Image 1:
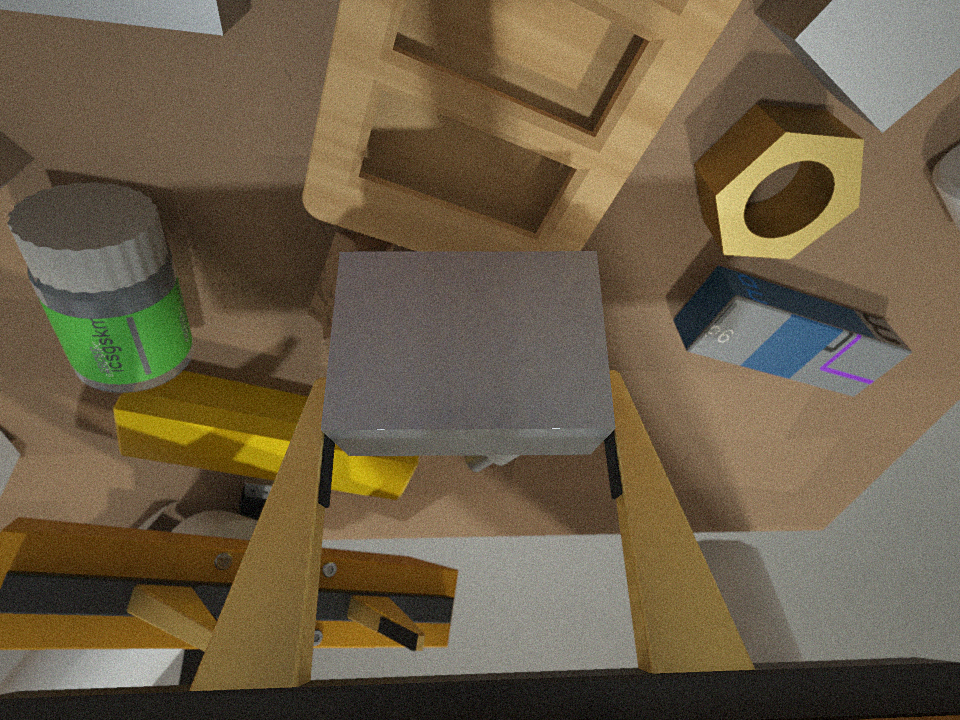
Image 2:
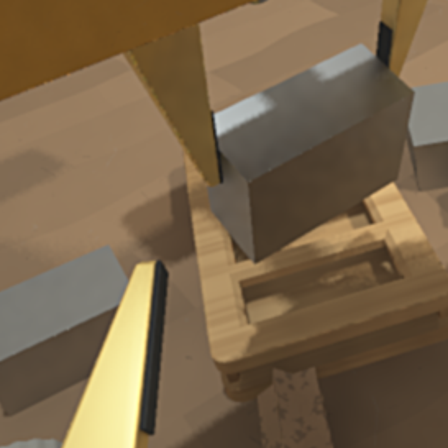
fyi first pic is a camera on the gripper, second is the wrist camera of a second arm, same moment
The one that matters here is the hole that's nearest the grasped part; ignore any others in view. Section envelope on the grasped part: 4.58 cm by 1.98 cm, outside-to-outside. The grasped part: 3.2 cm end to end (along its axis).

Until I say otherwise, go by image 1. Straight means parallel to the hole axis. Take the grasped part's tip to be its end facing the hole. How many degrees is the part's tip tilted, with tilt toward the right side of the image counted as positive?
2°

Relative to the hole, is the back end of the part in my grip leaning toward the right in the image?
No

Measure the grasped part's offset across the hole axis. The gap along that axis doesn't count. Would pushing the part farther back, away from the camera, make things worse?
Yes

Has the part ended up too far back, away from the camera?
Yes

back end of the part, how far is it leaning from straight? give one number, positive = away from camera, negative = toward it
+22°

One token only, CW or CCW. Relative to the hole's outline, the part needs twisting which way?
CW

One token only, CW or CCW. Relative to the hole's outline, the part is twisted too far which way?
CCW
